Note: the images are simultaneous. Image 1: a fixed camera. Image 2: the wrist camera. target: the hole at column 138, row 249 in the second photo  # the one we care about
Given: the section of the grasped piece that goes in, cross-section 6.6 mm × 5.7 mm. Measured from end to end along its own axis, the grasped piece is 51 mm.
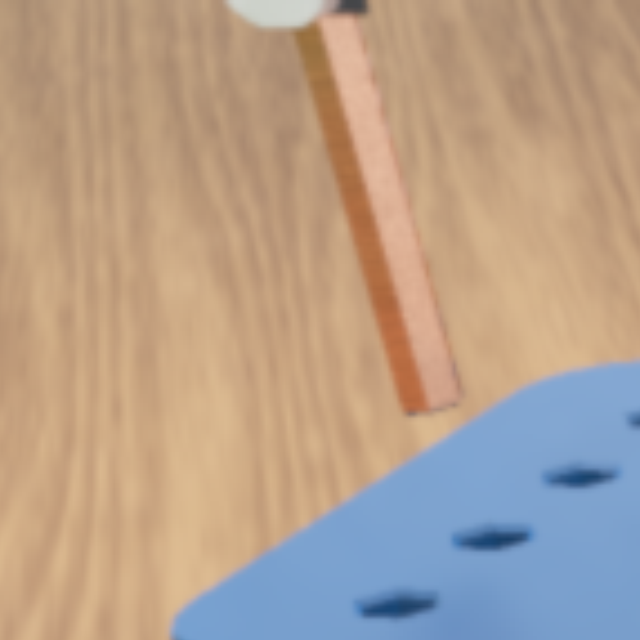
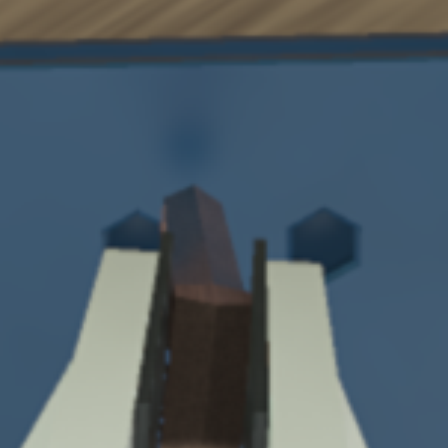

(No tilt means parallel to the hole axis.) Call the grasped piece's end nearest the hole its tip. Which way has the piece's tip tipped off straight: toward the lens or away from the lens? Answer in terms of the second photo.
Away from the lens, by 9.3°.

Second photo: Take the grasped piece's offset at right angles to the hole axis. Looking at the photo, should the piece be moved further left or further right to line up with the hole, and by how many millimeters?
Further left, 5.2 mm

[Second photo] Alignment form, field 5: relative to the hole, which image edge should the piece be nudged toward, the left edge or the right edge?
Left edge

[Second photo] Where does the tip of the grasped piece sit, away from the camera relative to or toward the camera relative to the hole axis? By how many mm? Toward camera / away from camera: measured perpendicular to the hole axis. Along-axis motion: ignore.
Toward, 7.6 mm

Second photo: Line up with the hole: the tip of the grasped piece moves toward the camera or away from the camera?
Away

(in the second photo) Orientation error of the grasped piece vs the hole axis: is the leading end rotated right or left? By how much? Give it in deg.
Left, 1.0 deg
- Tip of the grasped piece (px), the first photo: (434, 407)
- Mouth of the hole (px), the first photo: (493, 536)
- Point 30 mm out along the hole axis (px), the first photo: (448, 224)
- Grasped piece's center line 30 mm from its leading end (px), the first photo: (345, 92)
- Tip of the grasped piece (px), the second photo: (190, 216)
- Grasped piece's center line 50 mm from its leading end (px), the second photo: (211, 347)
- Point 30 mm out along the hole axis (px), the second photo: (133, 369)
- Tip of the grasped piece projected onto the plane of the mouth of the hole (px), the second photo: (189, 181)
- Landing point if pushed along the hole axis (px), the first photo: (450, 514)

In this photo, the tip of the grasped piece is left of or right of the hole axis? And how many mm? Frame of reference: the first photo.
Left, 3.8 mm

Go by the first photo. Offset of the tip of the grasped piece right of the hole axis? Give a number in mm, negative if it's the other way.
-3.8
